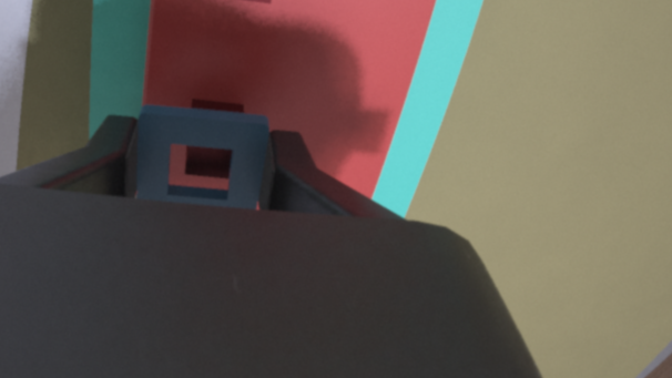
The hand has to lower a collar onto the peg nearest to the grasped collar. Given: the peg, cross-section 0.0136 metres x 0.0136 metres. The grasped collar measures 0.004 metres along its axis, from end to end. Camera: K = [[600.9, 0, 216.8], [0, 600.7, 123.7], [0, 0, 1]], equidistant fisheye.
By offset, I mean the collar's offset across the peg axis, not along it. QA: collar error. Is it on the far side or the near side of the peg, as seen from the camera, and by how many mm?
Near side, 1.7 mm
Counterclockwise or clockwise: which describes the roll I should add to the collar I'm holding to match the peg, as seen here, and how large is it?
Clockwise, 2°.
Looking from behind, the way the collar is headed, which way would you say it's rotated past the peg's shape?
Counterclockwise.
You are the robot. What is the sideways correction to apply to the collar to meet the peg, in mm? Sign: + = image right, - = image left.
+3.4 mm
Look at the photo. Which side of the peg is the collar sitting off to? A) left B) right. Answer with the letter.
A
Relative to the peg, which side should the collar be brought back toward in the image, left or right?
Right
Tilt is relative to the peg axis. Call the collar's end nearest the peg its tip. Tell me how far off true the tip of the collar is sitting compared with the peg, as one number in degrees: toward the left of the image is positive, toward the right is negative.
-2°
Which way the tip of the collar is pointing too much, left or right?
It points too much to the right.
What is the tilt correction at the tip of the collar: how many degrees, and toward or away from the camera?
3° toward the camera
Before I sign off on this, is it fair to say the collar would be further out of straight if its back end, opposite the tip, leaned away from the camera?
No
